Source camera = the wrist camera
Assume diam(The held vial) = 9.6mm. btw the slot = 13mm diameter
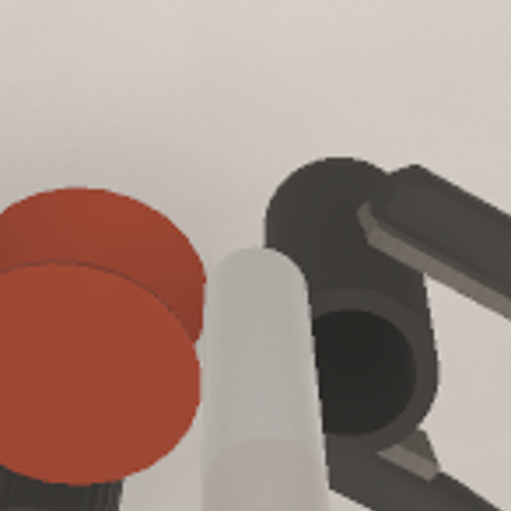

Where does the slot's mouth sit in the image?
[349, 373]
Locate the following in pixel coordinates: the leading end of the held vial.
[255, 292]
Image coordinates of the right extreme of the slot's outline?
[417, 371]
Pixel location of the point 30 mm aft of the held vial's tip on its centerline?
[263, 450]
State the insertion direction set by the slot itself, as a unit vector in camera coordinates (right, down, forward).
[0.01, -0.15, 0.99]
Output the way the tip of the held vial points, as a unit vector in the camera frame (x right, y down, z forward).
[-0.02, -0.16, 0.99]
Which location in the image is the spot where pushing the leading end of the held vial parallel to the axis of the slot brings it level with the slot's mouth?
[256, 270]
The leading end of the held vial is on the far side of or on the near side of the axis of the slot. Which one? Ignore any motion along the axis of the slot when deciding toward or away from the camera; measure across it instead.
near side
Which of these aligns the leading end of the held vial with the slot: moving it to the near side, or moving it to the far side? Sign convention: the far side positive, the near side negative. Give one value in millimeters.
11
